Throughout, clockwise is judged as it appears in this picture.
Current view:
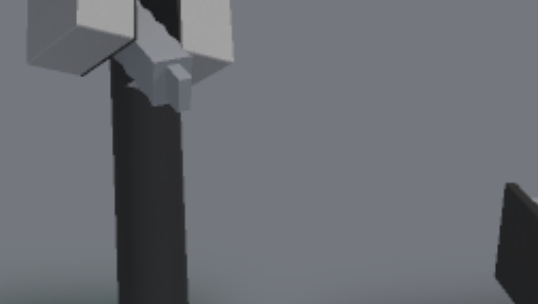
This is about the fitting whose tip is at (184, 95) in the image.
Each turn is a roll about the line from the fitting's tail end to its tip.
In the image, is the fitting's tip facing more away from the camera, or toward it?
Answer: toward
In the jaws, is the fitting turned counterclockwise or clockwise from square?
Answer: counterclockwise
